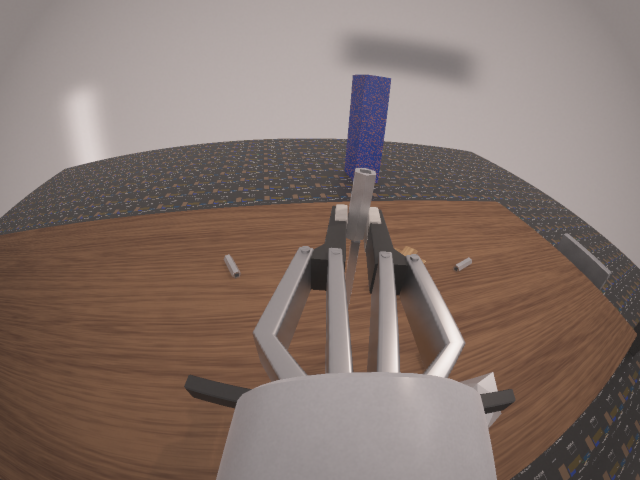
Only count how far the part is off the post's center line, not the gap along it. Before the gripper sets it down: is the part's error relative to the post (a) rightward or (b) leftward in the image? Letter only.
b
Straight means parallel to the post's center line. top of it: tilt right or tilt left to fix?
left
